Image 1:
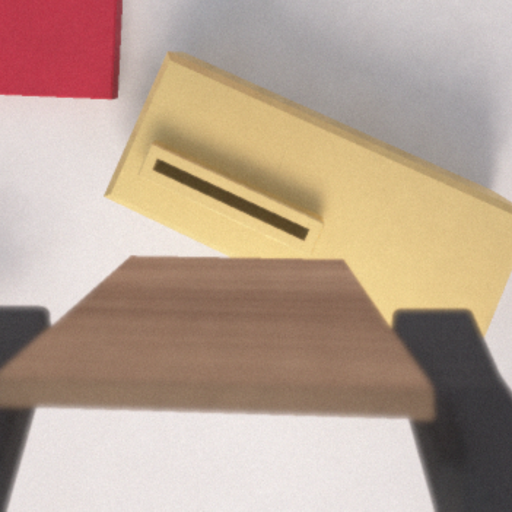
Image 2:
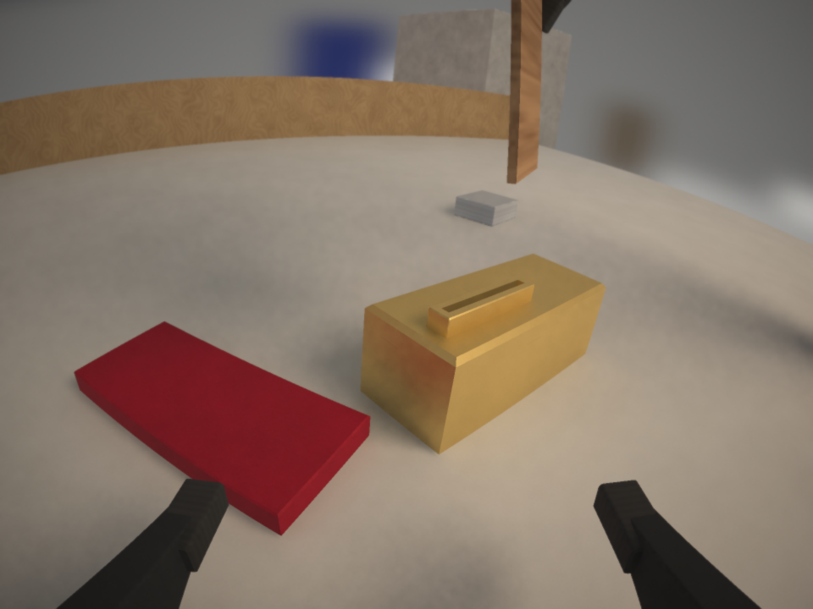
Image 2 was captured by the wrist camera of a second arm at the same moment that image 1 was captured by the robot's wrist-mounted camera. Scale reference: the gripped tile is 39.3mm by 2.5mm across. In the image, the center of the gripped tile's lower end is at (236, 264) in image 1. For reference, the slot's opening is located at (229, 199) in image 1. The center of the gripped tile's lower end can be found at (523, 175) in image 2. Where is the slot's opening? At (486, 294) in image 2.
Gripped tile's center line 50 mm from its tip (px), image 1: (222, 334)
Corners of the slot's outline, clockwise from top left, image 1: (157, 158), (309, 229), (304, 241), (152, 169)
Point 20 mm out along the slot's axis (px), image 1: (224, 217)
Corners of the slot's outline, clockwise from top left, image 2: (441, 308), (517, 279), (524, 283), (448, 312)
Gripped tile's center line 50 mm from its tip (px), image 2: (528, 9)
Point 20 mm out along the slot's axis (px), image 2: (497, 236)
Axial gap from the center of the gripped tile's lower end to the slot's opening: 39.7 mm
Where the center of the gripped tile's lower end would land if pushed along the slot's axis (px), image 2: (501, 294)
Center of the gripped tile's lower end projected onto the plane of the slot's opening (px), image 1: (244, 217)
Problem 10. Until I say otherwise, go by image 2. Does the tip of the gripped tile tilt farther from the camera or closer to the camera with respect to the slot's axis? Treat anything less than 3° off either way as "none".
none
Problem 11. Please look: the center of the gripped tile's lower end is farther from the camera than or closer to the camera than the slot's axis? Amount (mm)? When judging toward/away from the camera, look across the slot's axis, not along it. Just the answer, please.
Farther, 2.7 mm
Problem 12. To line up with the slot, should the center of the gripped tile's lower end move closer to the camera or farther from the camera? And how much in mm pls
Closer, 2.7 mm
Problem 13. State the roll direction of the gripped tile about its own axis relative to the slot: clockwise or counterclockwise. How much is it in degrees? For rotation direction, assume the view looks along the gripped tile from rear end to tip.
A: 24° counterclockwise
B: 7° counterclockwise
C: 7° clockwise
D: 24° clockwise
A
